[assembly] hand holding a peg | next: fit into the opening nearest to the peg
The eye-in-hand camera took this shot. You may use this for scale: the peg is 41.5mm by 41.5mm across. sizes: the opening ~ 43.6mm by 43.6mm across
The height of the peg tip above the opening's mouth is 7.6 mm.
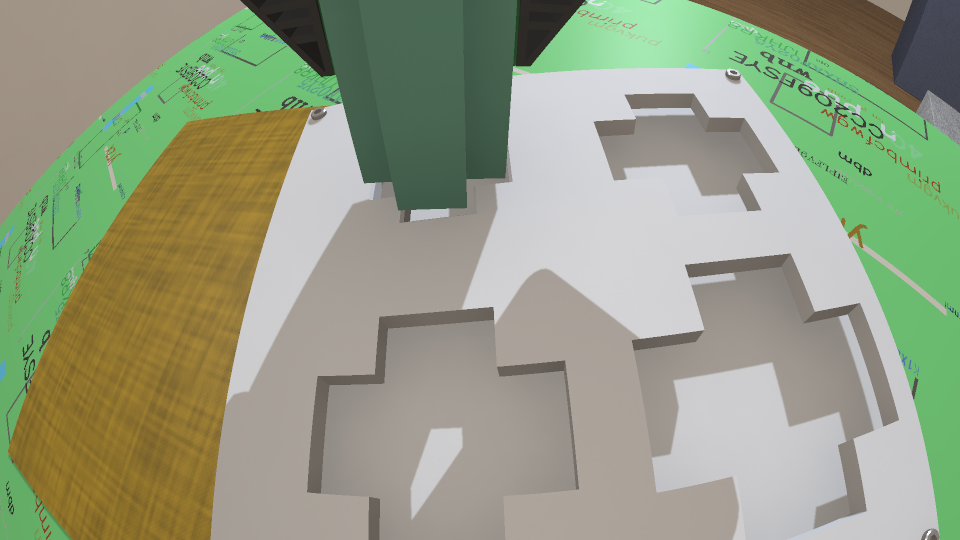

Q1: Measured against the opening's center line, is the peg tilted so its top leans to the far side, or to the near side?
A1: near side

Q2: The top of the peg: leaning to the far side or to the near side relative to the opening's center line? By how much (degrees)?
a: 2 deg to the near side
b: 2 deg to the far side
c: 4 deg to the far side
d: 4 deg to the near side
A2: a

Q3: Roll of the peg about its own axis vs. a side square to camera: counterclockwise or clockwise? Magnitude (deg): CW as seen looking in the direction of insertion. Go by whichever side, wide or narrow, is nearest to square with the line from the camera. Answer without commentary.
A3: 6 deg clockwise

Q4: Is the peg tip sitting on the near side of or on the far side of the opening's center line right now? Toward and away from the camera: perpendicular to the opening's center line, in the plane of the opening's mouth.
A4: near side

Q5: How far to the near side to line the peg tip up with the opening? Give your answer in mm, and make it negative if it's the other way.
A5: -4.9

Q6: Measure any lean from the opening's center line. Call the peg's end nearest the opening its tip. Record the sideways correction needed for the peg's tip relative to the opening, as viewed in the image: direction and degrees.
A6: Right, 8°

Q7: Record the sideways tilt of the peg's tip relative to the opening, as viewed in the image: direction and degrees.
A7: Left, 8°
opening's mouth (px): (439, 165)
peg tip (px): (434, 158)
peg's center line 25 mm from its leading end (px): (428, 89)
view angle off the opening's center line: 49 deg
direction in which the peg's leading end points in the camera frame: [0.00, 0.53, 0.85]
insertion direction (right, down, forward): [0.13, 0.53, 0.84]
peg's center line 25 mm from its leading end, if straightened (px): (415, 90)
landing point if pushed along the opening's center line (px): (439, 175)
